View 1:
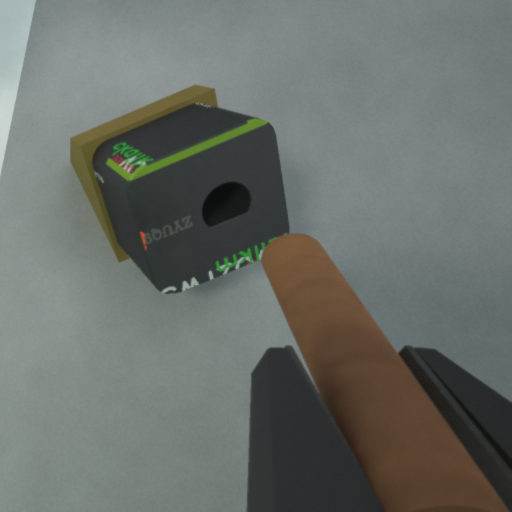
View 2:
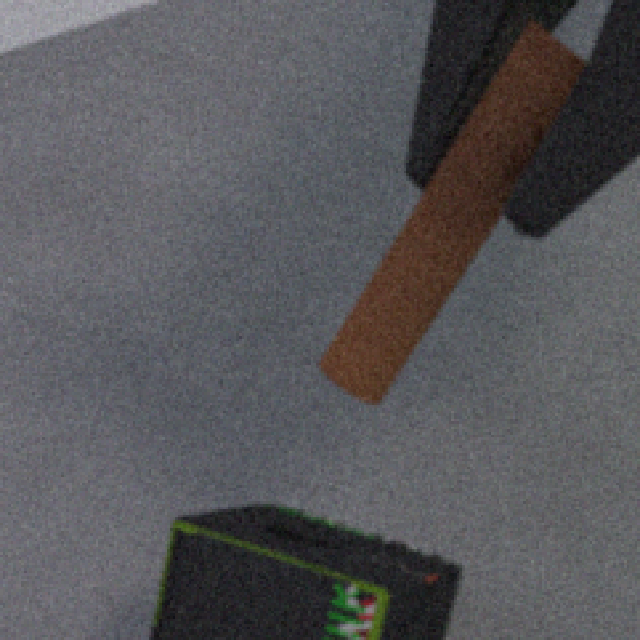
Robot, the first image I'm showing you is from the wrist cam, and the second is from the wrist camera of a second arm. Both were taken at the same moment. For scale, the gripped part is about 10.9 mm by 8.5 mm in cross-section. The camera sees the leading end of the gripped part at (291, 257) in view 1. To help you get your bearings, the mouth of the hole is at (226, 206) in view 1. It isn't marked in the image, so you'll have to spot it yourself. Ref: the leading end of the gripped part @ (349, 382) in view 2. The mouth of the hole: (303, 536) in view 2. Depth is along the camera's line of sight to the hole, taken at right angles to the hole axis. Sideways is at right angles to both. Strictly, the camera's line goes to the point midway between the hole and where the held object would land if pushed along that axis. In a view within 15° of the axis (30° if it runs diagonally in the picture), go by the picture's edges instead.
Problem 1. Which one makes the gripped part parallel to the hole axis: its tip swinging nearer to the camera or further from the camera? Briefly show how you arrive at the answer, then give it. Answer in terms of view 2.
If it were straight, the gripped part would be seen about 86° from end-on
It's seen about 75° from end-on
Its rear end leans 86 - 75 = 11° nearer to the camera, so its tip points further from the camera
Answer: nearer

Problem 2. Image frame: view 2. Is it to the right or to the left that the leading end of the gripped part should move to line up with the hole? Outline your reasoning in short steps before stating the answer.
Tip at (349, 382), hole at (303, 536)
Gap along the axis ≈ 24.1 mm
Pushed straight in, it lands at (314, 537)
Its miss has a component of 11.3 px to the right
Scale that way ≈ 6.5 px/mm
Offset = 11.3 / 6.5 = 1.7 mm
Answer: left

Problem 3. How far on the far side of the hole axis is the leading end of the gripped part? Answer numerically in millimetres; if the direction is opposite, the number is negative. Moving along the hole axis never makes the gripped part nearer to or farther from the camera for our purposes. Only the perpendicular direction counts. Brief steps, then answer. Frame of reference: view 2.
View 2: tip at (349, 382), hole at (303, 536)
View 1: tip at (291, 257), hole at (226, 206)
Let g be the gap along the axis, d the offset away from view 2's camera, and s the offset to the right in view 2
s ≈ 1.7 mm
In view 2 it looks 23.8 mm out along the axis: 0.98 g + 0.2 d = 23.8
In view 1 it looks 15.3 mm out along the axis: 0.62 g + 0.75 d - 0.22 s = 15.3
Solving: g = 24.1 mm, d = 1.0 mm
Answer: 1.0
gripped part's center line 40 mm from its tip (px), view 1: (385, 422)
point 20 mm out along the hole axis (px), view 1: (282, 240)
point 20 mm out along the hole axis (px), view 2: (332, 407)
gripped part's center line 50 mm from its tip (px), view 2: (545, 74)
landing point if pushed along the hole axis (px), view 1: (222, 213)
